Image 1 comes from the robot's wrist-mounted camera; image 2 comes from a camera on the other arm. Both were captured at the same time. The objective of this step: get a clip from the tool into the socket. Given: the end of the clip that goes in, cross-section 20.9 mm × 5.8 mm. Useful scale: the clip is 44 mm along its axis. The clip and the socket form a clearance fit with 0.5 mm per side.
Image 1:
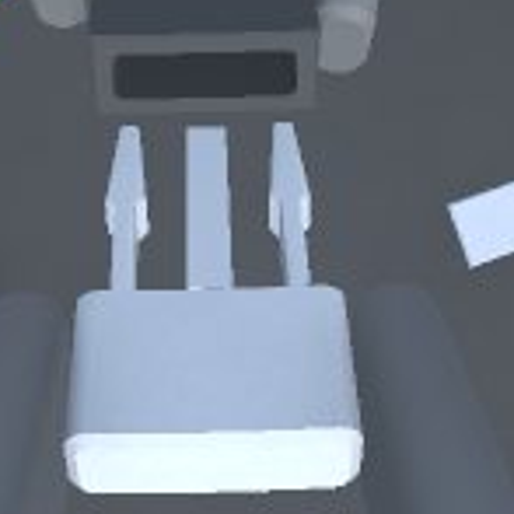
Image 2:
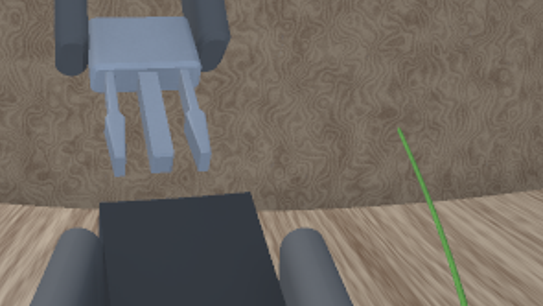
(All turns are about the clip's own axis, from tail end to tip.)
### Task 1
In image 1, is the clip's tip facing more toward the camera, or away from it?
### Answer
away
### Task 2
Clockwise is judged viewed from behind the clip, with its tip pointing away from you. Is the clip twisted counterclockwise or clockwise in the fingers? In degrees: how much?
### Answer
0°
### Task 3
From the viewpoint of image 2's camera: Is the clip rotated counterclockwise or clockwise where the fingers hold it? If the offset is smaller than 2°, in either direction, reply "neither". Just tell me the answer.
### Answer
neither
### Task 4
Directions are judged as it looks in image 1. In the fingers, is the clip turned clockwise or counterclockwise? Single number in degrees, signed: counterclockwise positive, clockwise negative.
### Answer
0
